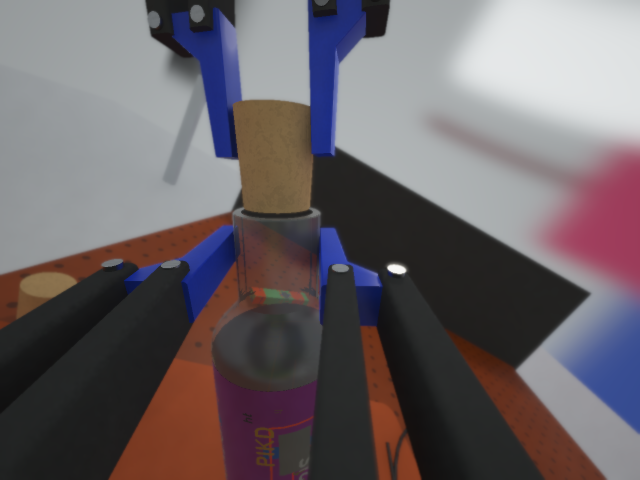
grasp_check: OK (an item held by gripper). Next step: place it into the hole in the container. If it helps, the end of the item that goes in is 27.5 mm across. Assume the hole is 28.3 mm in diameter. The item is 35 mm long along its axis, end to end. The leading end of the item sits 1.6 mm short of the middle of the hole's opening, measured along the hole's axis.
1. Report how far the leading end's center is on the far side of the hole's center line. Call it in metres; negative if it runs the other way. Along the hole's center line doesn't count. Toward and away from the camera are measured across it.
-0.0001
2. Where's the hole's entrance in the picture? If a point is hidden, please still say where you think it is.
(277, 211)
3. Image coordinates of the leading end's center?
(277, 207)
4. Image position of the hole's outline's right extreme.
(312, 211)
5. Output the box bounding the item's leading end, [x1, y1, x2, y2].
[244, 202, 309, 213]
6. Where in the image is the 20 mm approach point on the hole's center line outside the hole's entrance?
(276, 158)
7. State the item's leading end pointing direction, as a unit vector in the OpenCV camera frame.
[-0.03, 0.96, 0.29]
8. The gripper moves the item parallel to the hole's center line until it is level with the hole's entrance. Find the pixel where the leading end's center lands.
(277, 211)
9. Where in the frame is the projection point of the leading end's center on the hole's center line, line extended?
(277, 207)
